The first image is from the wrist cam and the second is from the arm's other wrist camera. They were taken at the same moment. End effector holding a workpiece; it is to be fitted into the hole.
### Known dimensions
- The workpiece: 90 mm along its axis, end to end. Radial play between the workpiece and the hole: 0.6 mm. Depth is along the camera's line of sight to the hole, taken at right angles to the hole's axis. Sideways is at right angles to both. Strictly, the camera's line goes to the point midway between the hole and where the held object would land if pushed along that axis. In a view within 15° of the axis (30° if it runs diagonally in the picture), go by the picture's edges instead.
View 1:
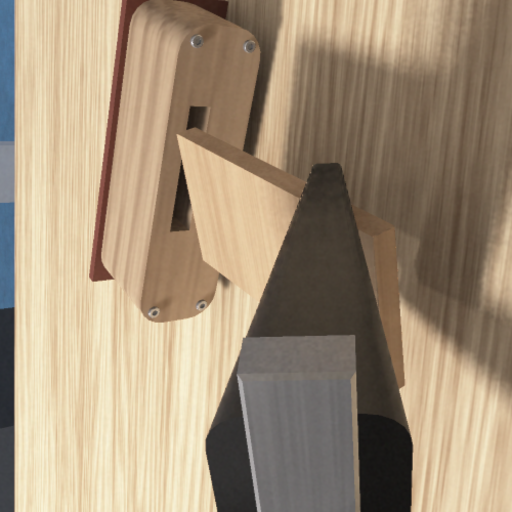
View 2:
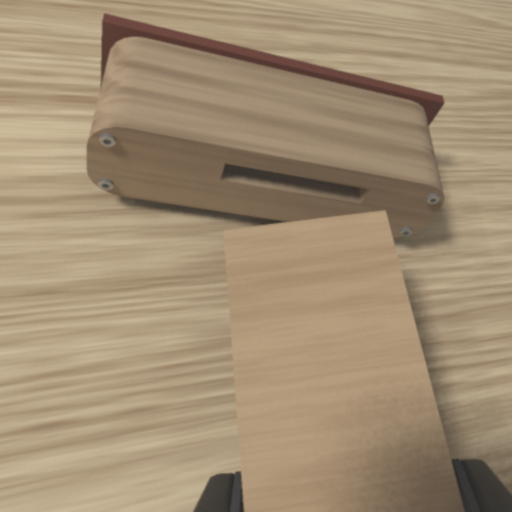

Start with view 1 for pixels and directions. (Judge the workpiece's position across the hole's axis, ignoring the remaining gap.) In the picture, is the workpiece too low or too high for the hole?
It's too low in the picture.
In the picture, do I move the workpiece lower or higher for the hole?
Move it higher in the picture.
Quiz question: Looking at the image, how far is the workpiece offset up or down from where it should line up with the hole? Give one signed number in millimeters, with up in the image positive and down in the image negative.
-4.3 mm
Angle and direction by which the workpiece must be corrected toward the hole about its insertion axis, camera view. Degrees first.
19° clockwise
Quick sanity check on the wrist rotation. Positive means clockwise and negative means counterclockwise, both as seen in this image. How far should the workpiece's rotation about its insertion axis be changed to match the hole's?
19°
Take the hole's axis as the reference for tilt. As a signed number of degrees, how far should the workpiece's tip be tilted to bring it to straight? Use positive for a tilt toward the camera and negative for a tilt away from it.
+4°
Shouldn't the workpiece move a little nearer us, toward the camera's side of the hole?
No
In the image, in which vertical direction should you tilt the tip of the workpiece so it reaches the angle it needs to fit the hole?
Up
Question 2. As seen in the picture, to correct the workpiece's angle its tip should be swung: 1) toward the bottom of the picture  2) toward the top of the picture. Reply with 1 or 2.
2
